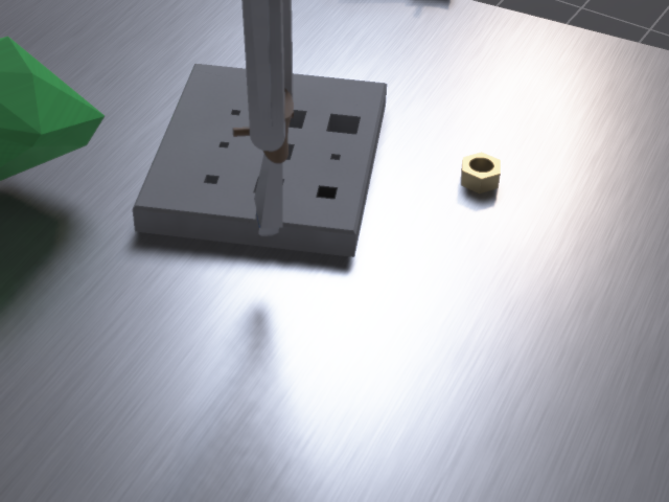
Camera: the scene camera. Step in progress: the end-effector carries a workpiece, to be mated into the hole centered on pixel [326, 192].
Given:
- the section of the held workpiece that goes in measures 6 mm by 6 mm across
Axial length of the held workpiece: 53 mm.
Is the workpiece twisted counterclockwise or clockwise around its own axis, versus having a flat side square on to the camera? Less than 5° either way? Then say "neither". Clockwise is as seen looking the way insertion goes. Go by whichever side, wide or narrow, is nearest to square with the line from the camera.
counterclockwise

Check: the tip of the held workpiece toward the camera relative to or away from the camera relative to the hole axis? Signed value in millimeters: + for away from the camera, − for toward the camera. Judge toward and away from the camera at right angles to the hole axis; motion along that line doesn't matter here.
-25

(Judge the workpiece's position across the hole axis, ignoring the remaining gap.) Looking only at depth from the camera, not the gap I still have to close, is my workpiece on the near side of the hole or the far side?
It's on the near side.

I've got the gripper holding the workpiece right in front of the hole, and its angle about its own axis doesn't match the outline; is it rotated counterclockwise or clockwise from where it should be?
It's rotated 20.6° counterclockwise from where it should be.

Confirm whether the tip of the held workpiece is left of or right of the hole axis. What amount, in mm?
19 mm left

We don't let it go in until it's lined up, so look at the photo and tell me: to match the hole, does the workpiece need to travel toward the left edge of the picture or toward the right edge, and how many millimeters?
Toward the right edge, 19 mm

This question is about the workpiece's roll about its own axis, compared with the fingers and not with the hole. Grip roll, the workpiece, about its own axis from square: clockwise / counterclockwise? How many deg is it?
19.5° counterclockwise

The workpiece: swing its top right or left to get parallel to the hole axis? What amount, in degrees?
4.9° left

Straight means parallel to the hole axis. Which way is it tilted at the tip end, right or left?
left

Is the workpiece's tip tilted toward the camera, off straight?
No.

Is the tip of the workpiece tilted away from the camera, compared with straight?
Yes

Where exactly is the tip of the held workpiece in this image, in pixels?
[266, 232]

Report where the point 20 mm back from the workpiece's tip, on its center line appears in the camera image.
[270, 186]

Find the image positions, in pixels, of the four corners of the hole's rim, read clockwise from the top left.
[318, 185], [337, 187], [335, 199], [315, 197]

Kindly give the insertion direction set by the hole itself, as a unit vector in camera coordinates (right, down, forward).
[-0.02, 0.74, 0.67]

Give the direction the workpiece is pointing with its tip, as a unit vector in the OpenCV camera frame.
[-0.11, 0.66, 0.75]

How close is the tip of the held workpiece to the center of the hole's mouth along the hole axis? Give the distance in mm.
4 mm

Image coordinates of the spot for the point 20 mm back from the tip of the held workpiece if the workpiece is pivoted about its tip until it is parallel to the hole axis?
[265, 180]

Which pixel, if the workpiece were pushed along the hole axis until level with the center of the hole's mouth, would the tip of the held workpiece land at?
[266, 243]

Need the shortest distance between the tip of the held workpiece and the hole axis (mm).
31
